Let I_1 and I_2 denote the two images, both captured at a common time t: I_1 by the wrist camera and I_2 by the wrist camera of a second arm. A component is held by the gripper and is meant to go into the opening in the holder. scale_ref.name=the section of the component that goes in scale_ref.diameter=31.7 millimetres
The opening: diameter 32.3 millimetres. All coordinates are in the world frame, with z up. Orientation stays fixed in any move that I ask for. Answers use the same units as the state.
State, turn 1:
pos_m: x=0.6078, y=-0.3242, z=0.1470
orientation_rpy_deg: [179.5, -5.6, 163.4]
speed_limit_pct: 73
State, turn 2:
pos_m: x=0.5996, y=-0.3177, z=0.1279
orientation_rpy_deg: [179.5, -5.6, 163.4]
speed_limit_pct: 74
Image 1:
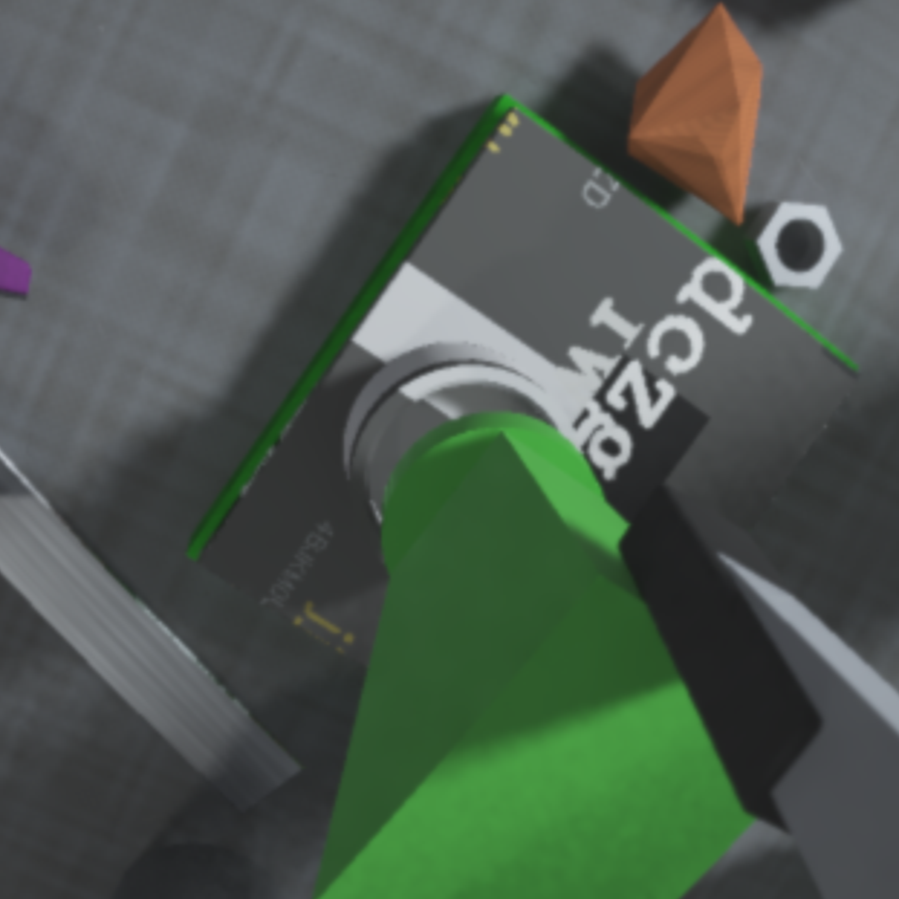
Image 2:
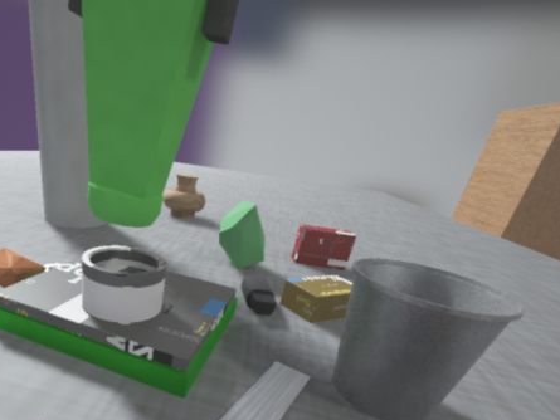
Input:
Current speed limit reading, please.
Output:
74%

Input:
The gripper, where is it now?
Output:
x=0.5996, y=-0.3177, z=0.1279

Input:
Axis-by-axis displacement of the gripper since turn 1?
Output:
x=-0.0082, y=0.0065, z=-0.0191
